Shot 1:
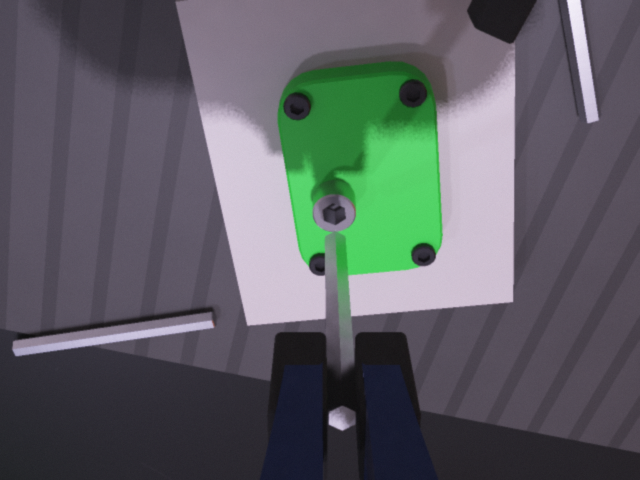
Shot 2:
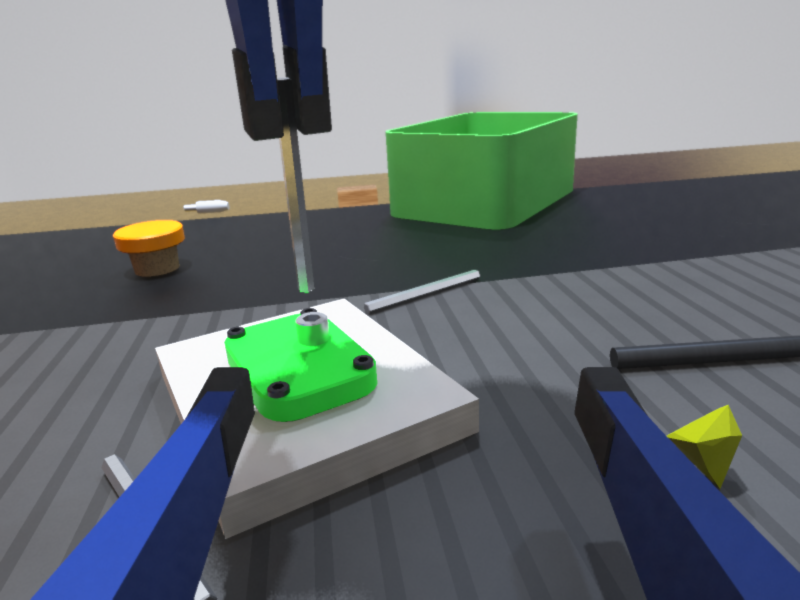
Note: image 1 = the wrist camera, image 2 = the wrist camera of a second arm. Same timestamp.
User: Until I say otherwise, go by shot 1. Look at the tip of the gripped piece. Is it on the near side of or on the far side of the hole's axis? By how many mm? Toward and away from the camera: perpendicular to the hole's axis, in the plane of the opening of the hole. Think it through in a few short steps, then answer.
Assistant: Shot 1: tip at [335, 241], hole at [334, 214]
Shot 2: tip at [306, 289], hole at [311, 318]
Let g be the gap along the axis, d the offset away from shot 1's camera, and s the offset to the right in shot 1
s ≈ 0.2 mm
In shot 1 it looks 6.3 mm out along the axis: 0.51 g + 0.86 d = 6.3
In shot 2 it looks 9.8 mm out along the axis: 0.91 g + 0.4 d - 0.09 s = 9.8
Solving: g = 10.2 mm, d = 1.3 mm
Answer: Far side, 1.3 mm
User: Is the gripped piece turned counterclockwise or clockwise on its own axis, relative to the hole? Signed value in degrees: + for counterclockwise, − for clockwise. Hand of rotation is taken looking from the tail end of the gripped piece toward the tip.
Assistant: -7
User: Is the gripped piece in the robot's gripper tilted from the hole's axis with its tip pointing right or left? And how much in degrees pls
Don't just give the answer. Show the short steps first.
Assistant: Tip at [335, 241]
50 mm back along its center line: [339, 360]
If it were straight, that would be at [334, 386]
The difference has a component of 4.9 px right
At about 5.49 px/mm, that's 4.9 / 5.49 = 0.9 mm
Its tail end leans asin(0.9 / 50) = 1° that way, so its tip points left
Answer: Left, 1°
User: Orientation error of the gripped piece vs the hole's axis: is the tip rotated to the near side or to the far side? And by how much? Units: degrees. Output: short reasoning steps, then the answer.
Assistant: Tip at [335, 241]
50 mm back along its center line: [339, 360]
If it were straight, that would be at [334, 386]
The difference has a component of 25.3 px to the near side
At about 4.13 px/mm, that's 25.3 / 4.13 = 6.1 mm
Its tail end leans asin(6.1 / 50) = 7° that way, so its tip points to the far side
Answer: Far side, 7°
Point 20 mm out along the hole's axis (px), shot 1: [334, 259]
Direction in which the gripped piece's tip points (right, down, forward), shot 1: [0.00, -0.43, 0.90]
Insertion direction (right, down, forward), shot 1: [0.02, -0.54, 0.84]
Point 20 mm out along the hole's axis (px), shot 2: [304, 262]
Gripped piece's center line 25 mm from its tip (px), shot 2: [297, 219]
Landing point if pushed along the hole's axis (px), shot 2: [309, 316]
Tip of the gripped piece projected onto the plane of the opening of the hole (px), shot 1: [335, 219]
